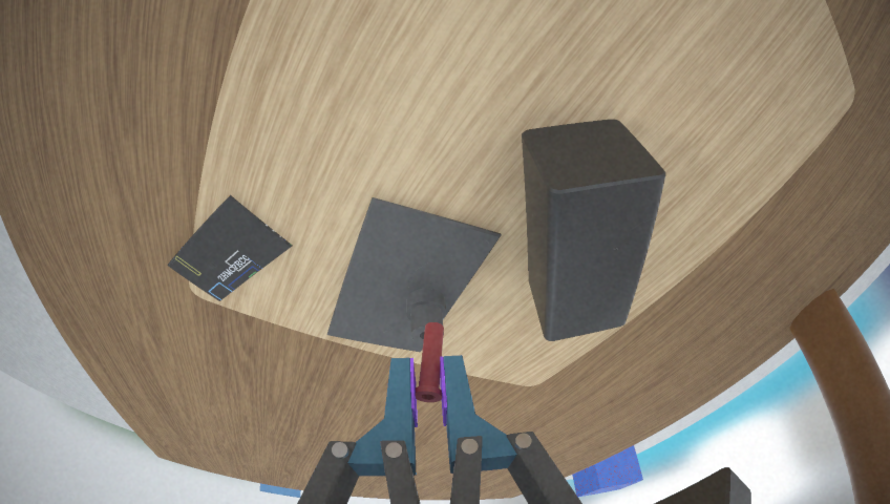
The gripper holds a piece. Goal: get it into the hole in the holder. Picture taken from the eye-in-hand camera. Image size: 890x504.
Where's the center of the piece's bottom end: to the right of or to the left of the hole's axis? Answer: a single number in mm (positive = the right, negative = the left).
3.0

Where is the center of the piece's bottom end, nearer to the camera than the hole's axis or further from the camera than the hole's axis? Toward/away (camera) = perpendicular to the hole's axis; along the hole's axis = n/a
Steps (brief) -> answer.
Leading end at [434, 327], hole at [427, 335]
Gap along the axis ≈ 17.0 mm
Pushed straight in, it lands at [432, 291]
Its miss has a component of 43.9 px nearer to the camera
Scale that way ≈ 1.41 px/mm
Offset = 43.9 / 1.41 = 31.1 mm
Answer: Nearer

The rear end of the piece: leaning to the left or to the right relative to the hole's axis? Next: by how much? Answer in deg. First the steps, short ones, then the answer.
Leading end at [434, 327]
20 mm back along its center line: [429, 377]
If it were straight, that would be at [437, 377]
The difference has a component of 8.1 px to the left
At about 3.06 px/mm, that's 8.1 / 3.06 = 2.6 mm
Its rear end leans asin(2.6 / 20) = 7° that way, so its leading end points to the right
Answer: 7 degrees left

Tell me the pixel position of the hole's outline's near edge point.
[427, 331]

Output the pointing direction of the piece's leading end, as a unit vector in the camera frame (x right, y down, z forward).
[0.06, -0.70, 0.71]
